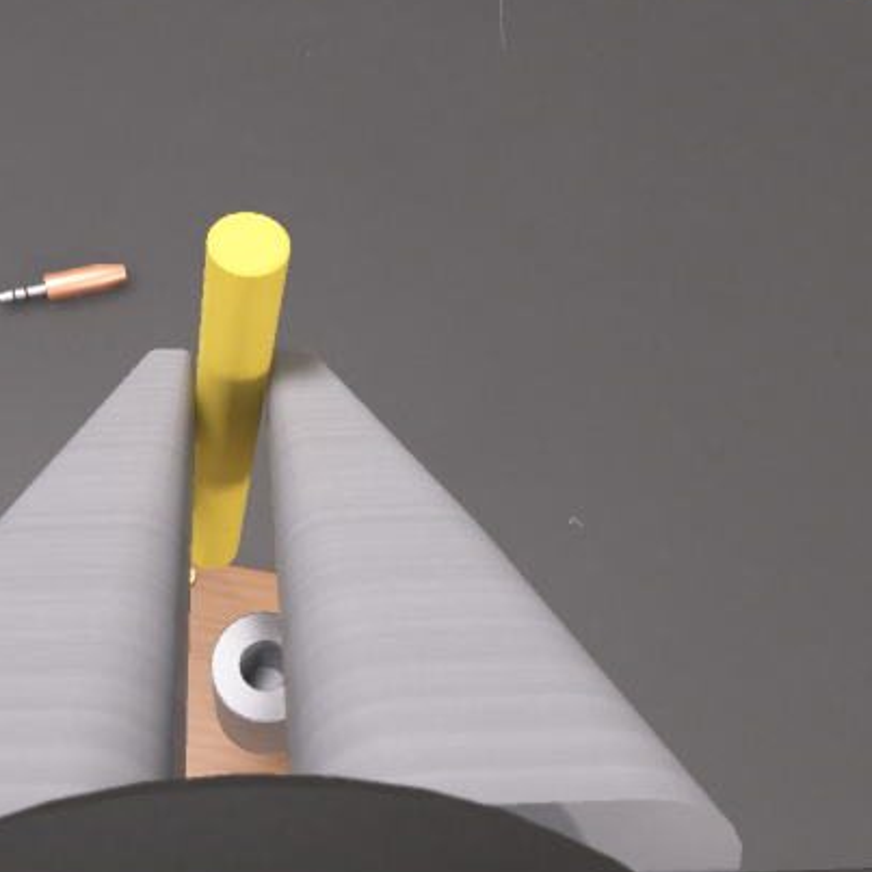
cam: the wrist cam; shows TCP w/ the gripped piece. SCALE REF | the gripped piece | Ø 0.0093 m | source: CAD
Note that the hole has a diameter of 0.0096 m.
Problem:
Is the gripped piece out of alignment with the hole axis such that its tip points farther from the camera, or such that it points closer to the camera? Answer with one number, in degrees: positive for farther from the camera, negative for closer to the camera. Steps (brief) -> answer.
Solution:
If it were straight, the gripped piece would be seen about 23° from end-on
It's seen about 24° from end-on
Its rear end leans 24 - 23 = 1° farther from the camera, so its tip points closer to the camera
=> -1
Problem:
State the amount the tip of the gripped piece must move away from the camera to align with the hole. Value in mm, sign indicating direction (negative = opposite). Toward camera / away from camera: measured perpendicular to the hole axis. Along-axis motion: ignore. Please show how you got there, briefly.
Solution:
Tip at (211, 544), hole at (264, 664)
Gap along the axis ≈ 37.3 mm
Pushed straight in, it lands at (218, 618)
Its miss has a component of 48.4 px farther from the camera
Scale that way ≈ 5.08 px/mm
Offset = 48.4 / 5.08 = 9.5 mm
=> -9.5
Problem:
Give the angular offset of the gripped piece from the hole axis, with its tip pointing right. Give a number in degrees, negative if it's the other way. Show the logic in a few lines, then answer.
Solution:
Tip at (211, 544)
50 mm back along its center line: (230, 388)
If it were straight, that would be at (197, 394)
The difference has a component of 33.4 px right
At about 7.46 px/mm, that's 33.4 / 7.46 = 4.5 mm
Its rear end leans asin(4.5 / 50) = 5° that way, so its tip points left
=> -5
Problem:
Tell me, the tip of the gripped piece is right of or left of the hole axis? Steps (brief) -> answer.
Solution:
Tip at (211, 544), hole at (264, 664)
Gap along the axis ≈ 37.3 mm
Pushed straight in, it lands at (218, 618)
Its miss has a component of 44.4 px left
Scale that way ≈ 5.01 px/mm
Offset = 44.4 / 5.01 = 8.9 mm
=> left
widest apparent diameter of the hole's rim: 50 px
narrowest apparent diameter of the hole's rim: 49 px
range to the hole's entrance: 21.2 cm
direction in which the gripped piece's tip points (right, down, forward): [-0.09, 0.63, 0.77]
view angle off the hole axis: 17°
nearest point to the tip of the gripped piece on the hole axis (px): (265, 596)
